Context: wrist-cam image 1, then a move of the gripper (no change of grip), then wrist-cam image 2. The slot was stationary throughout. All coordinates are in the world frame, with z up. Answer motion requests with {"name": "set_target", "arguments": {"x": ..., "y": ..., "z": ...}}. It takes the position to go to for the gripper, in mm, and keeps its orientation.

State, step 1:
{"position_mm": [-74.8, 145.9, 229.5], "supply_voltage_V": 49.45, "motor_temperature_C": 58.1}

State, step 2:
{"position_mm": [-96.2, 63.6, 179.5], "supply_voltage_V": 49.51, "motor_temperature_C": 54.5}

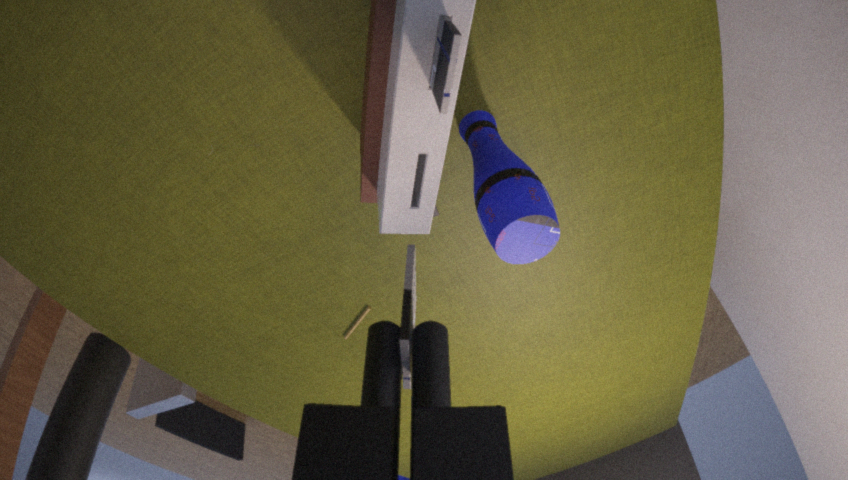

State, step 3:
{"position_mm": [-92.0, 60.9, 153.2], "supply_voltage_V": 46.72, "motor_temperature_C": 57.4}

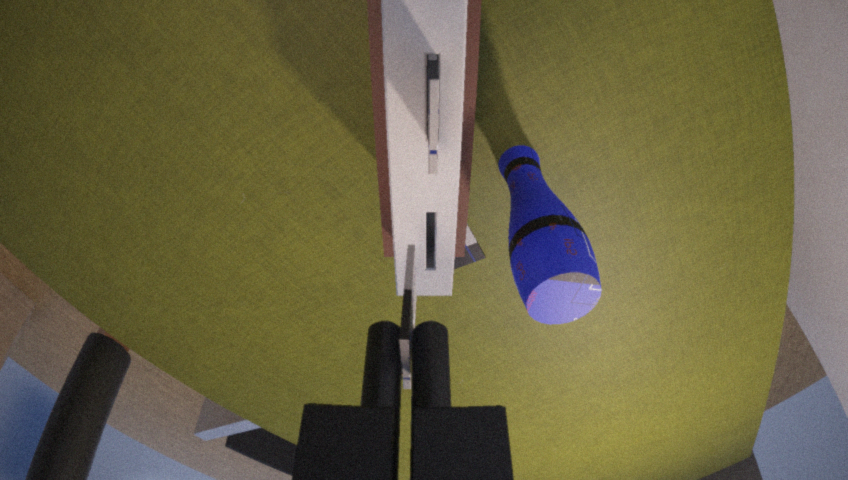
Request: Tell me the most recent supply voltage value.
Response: 46.72 V
